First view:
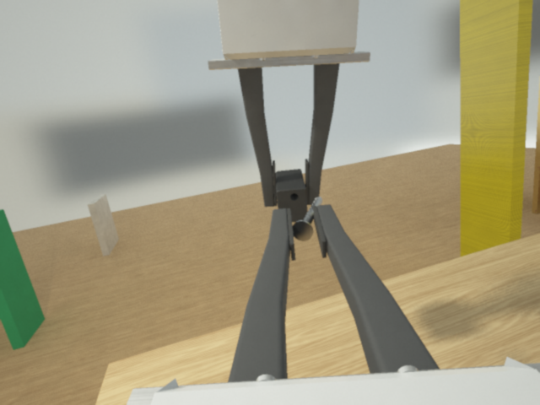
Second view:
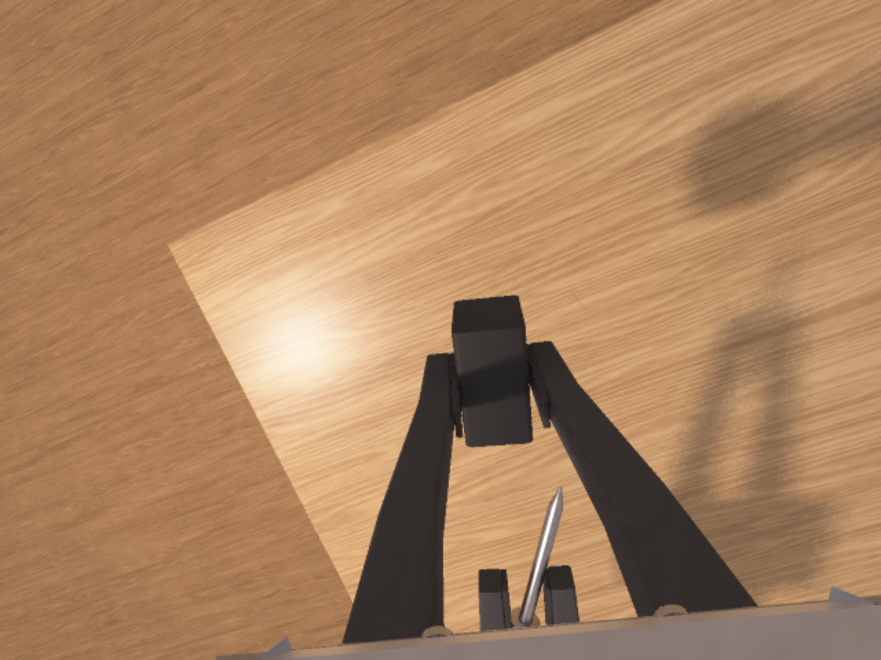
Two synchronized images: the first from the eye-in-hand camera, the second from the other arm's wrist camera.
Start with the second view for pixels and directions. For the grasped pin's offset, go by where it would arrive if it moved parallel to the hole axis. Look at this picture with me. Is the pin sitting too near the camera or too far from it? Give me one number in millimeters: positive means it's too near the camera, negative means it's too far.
+5.5 mm

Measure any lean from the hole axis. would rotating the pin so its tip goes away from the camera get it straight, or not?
no

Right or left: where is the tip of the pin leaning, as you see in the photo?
right

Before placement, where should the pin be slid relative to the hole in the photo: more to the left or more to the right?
It should be slid more to the left.

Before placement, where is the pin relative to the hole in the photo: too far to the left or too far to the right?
It's too far to the right.

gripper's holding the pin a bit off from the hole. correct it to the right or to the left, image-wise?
to the left
